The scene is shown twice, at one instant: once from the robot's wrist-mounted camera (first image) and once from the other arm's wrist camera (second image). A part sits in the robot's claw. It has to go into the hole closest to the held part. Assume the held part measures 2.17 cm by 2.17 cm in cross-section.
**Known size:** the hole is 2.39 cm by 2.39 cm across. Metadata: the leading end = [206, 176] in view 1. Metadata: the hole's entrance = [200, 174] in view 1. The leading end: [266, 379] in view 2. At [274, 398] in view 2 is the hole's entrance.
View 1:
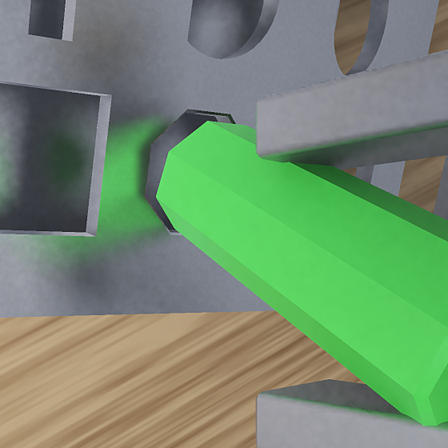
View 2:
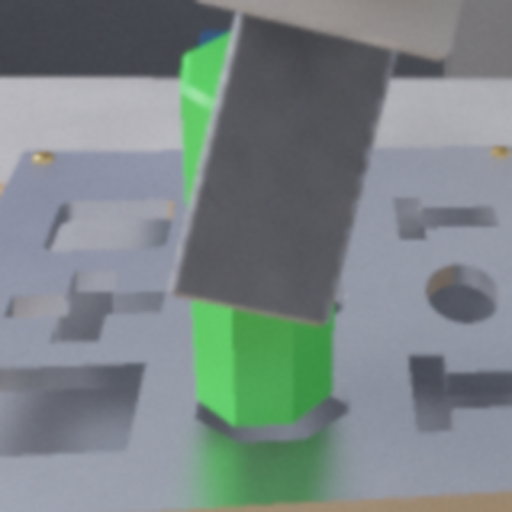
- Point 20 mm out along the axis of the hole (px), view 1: [270, 184]
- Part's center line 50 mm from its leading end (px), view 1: [417, 309]
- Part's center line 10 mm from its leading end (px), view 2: [265, 334]
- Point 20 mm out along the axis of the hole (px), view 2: [273, 289]
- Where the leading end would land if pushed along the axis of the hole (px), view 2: [266, 398]
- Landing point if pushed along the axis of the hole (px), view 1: [195, 174]
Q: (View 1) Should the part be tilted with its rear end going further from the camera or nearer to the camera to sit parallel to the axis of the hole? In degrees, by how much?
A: Nearer, 0.9 degrees
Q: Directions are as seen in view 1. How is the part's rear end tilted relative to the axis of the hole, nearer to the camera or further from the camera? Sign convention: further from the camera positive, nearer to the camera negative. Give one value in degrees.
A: 0.9
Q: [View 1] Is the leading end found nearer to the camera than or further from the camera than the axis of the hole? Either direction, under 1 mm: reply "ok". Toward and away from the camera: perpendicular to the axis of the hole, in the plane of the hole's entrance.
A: Nearer
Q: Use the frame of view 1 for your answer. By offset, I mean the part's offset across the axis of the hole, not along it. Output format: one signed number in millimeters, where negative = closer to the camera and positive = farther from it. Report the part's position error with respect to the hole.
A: -1.2
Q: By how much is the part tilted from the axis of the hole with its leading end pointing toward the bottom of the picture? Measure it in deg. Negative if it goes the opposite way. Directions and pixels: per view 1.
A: -15.2
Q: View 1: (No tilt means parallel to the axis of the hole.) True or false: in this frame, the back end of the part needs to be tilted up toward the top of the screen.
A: True
